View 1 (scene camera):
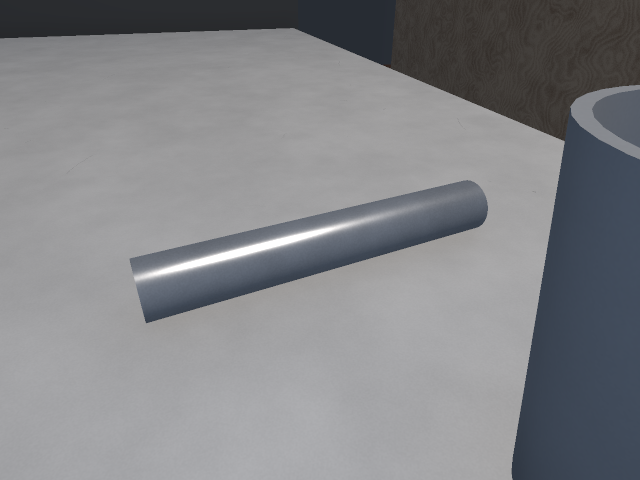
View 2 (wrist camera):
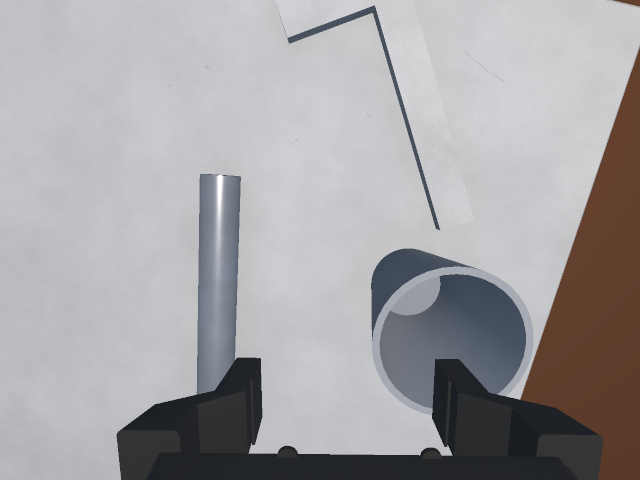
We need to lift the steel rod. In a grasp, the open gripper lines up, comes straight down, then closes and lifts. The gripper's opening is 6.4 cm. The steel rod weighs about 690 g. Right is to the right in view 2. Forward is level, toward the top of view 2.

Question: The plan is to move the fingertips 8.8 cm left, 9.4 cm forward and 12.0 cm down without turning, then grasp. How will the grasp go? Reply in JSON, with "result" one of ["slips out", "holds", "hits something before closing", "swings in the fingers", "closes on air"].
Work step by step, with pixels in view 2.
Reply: Open fingertips: (153, 149) and (251, 149)
Their height above the table: 1.3 cm
Way in: clear.
Between the pads: nothing. They close 0.3 cm to the side of it.
Answer: {"result": "closes on air"}
